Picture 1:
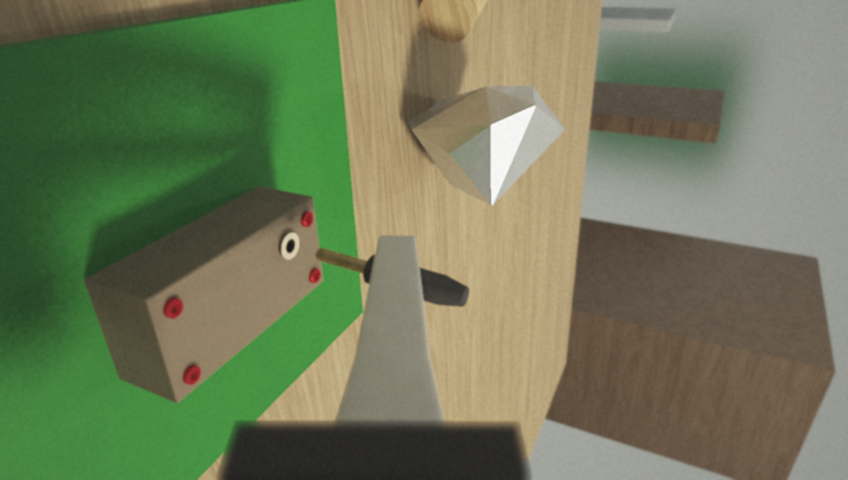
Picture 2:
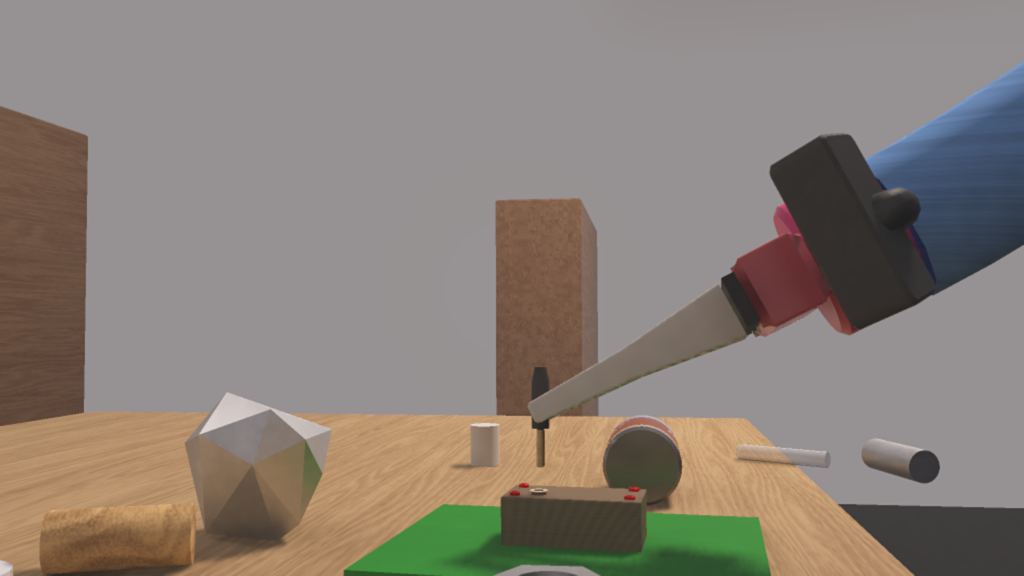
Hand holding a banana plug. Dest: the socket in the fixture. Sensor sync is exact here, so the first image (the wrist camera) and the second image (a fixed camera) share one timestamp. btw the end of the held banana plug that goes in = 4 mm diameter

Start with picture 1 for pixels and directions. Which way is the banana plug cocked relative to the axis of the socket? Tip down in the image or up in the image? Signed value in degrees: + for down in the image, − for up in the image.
-2.6
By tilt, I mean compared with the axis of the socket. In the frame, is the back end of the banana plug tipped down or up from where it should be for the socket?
down
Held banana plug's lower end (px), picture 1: [318, 253]
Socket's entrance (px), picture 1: [290, 246]
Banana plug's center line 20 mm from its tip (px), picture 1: [377, 270]
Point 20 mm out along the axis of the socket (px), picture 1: [345, 259]
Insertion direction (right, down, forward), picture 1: [-0.90, -0.19, 0.40]
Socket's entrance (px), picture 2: [538, 490]
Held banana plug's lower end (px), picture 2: [540, 467]
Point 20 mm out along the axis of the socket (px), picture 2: [538, 447]
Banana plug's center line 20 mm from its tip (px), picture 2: [540, 424]
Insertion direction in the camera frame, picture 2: [0.00, 1.00, -0.04]
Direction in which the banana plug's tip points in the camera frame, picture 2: [0.00, 0.99, -0.10]
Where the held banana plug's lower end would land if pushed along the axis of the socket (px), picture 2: [540, 490]
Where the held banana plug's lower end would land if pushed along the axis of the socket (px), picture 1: [288, 246]
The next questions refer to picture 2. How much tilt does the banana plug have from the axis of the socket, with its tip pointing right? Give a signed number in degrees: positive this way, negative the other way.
-0.2
